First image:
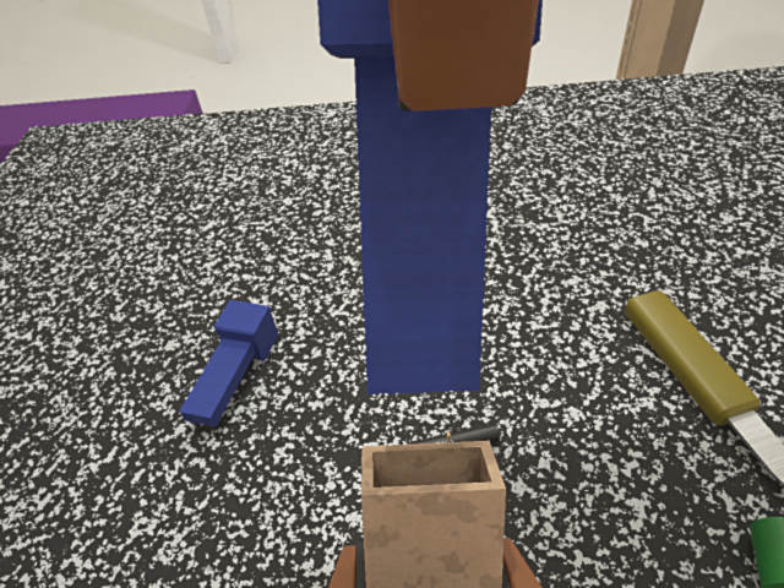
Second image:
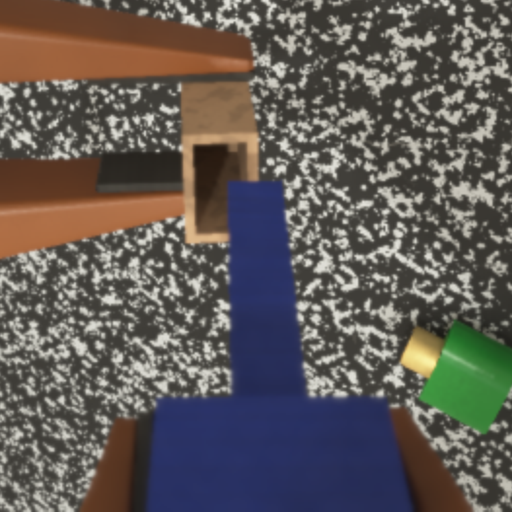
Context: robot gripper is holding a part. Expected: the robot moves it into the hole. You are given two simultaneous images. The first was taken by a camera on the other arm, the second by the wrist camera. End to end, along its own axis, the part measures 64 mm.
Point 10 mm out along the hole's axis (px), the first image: [429, 406]
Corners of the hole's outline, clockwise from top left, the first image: [372, 451], [480, 446], [491, 482], [372, 487]
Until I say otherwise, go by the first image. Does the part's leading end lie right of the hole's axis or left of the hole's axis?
Left
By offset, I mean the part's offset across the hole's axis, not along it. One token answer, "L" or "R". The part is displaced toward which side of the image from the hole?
L
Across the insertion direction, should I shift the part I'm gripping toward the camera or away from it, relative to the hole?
I should shift it toward the camera.
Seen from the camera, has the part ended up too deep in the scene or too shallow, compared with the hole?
Too deep
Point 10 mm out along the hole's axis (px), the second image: [224, 224]
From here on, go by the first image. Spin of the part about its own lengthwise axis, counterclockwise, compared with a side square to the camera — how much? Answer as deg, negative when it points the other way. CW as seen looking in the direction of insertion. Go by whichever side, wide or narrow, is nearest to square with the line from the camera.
5
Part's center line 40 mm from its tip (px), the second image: [267, 439]
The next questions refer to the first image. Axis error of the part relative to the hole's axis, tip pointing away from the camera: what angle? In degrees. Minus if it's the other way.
3
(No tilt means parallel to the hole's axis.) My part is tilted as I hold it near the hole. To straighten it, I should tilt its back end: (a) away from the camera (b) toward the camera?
a
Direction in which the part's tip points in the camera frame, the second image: [0.03, -0.39, 0.92]
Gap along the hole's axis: 12.2 mm
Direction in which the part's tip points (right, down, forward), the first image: [0.02, 0.93, 0.37]
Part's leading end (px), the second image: [254, 227]
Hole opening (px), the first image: [429, 466]
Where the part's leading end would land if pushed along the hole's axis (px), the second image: [248, 184]
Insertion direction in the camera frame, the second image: [-0.02, -0.38, 0.92]
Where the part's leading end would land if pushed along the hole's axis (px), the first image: [422, 449]
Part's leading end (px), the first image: [421, 378]
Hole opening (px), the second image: [220, 189]
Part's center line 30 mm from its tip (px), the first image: [421, 175]
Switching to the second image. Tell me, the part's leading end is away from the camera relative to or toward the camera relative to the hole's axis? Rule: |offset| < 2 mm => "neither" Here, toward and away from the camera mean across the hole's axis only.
neither
